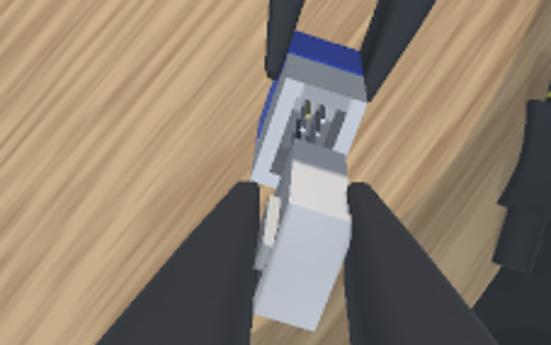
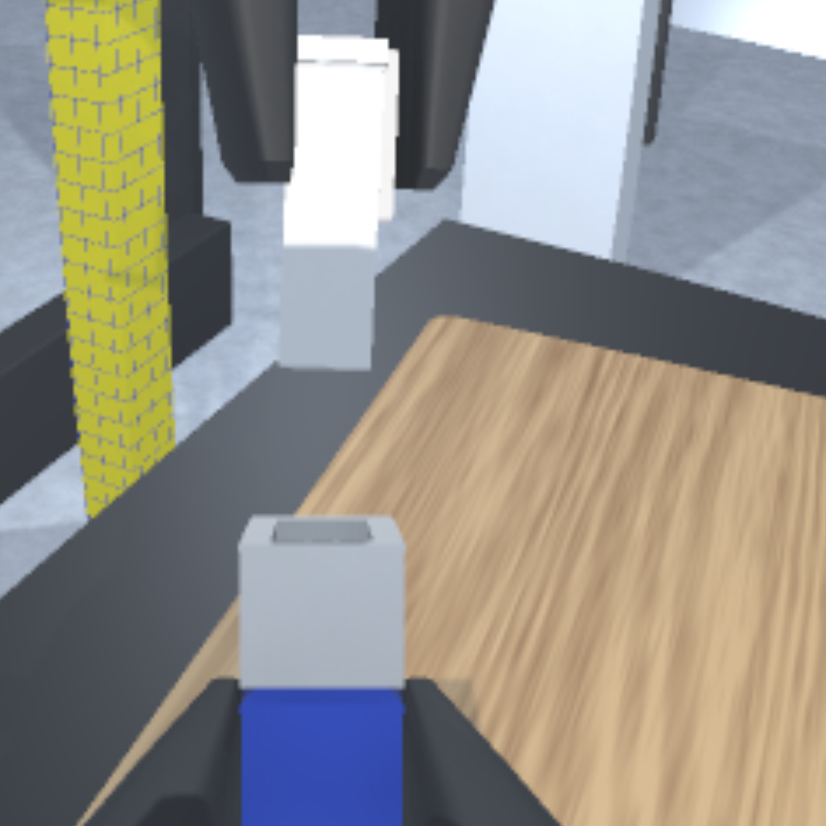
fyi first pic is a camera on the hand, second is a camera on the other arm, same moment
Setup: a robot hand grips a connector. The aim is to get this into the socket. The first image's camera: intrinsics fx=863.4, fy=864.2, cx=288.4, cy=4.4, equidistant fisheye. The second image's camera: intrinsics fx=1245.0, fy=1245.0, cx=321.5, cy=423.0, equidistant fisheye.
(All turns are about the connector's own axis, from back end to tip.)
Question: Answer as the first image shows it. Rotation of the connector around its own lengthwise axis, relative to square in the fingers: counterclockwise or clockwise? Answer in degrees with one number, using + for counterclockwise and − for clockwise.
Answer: -18
